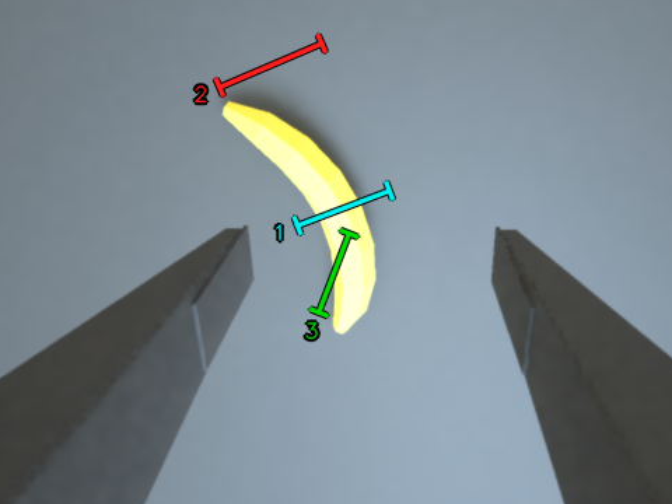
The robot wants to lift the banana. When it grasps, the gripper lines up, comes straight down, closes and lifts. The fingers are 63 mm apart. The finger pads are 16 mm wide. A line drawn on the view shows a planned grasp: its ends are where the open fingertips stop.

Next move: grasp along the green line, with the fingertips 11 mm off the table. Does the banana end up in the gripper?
No
